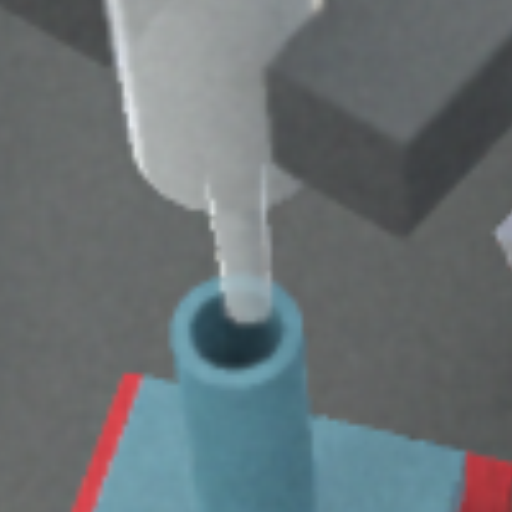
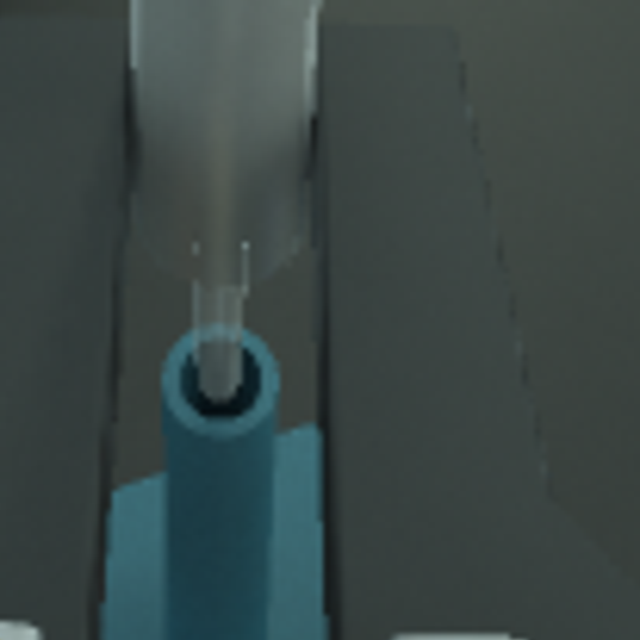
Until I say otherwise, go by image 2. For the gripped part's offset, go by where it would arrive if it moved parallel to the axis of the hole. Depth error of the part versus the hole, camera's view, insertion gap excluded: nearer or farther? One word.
nearer
